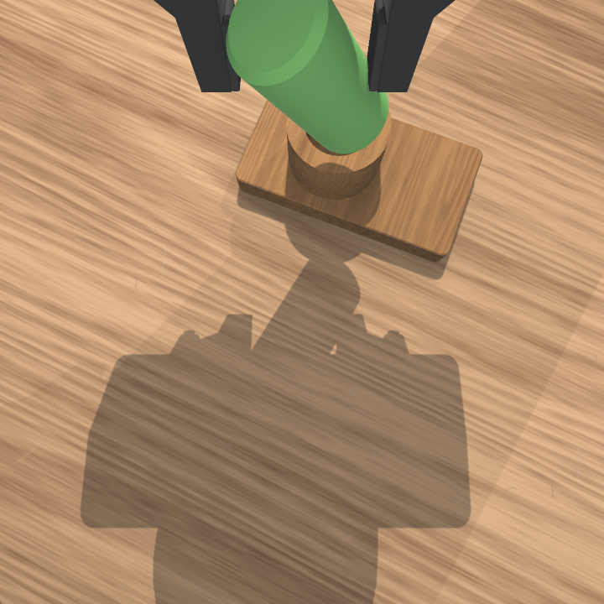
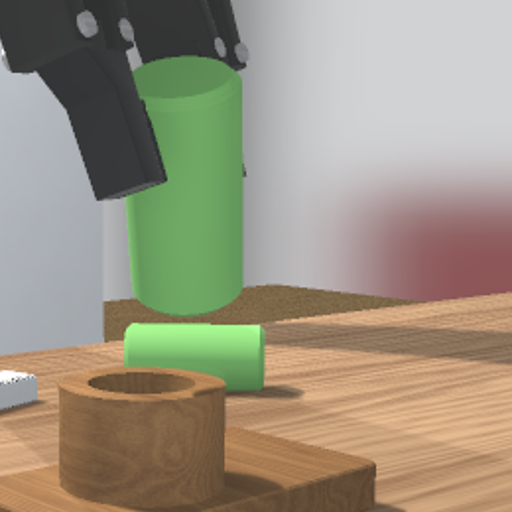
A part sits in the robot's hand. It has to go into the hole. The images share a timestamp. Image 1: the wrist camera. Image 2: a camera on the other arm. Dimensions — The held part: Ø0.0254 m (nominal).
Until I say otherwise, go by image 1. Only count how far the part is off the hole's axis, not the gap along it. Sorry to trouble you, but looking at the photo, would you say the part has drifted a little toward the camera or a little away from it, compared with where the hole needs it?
toward
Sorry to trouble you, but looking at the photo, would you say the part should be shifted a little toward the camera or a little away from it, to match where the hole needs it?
away
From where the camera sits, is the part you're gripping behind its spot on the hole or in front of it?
In front
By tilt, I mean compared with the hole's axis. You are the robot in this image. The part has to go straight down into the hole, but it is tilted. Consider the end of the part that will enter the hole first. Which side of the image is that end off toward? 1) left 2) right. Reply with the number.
2
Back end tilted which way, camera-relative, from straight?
Toward the camera.
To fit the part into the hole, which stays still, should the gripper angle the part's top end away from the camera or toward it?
Angle the top end 13 degrees away from the camera.
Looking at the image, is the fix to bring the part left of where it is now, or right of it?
The fix is to bring it left.
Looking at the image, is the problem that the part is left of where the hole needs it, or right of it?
It's right of it.
